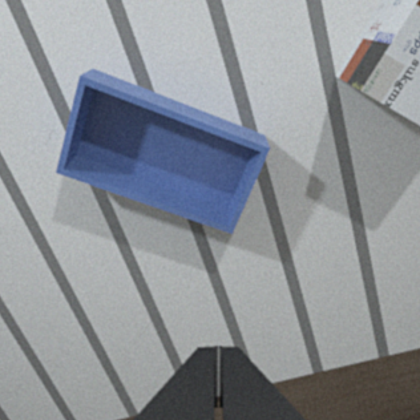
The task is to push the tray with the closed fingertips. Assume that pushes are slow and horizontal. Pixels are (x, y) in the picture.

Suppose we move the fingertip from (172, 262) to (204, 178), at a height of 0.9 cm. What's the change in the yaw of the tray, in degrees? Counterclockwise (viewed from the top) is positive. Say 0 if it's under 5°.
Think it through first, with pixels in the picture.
In the picture, it goes mostly up.
The center of mass is at (165, 151).
The push's line passes right of the center of mass.
Pushing up, right of the center of mass, turns it counterclockwise.
Answer: 23
